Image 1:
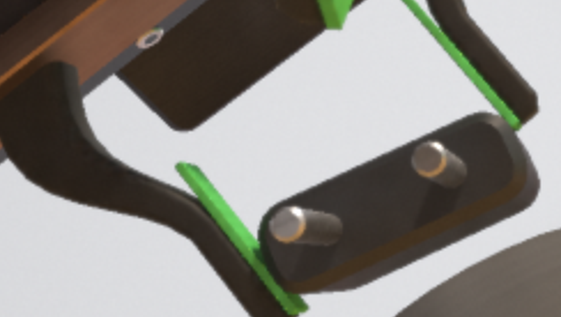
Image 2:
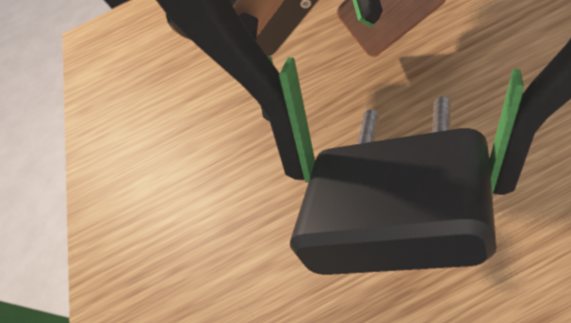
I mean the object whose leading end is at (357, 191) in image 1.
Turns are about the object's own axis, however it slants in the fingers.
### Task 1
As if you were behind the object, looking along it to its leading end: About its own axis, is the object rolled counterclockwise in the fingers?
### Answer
Yes

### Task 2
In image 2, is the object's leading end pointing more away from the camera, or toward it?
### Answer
Away

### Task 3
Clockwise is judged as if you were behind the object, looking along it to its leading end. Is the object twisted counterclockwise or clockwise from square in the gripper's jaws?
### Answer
Counterclockwise

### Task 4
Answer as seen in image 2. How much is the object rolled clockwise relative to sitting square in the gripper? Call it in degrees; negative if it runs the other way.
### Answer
-16
